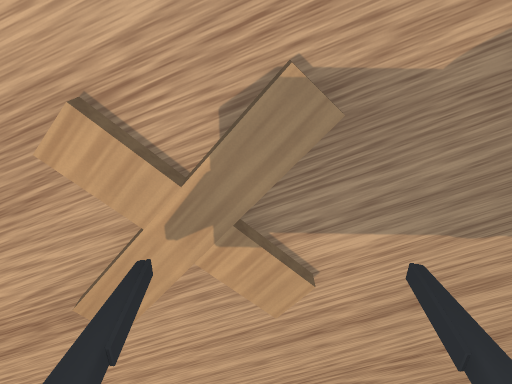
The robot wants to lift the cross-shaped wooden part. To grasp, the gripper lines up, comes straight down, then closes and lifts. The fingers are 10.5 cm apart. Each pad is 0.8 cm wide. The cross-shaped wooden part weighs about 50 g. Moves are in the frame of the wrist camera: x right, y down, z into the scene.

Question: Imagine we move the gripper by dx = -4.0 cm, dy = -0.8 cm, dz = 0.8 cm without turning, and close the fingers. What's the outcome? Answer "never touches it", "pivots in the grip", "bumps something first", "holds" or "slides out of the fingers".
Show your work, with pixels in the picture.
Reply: Open fingertips: (66, 243) and (307, 247)
Their height above the table: 2.0 cm
Way in: clear.
Between the pads: nothing. They close 1.0 cm short of it.
Answer: never touches it

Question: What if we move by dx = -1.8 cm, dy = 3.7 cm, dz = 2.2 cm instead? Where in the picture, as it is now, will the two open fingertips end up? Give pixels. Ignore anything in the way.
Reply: (129, 334) and (348, 338)

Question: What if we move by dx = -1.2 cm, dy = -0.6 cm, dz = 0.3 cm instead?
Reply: (125, 250) and (374, 254)

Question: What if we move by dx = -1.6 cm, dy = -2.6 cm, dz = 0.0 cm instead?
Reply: (114, 203) and (369, 207)

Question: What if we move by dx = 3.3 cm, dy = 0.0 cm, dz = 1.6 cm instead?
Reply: (235, 258) and (464, 262)

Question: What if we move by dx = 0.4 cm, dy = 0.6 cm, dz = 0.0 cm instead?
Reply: (163, 279) and (417, 283)
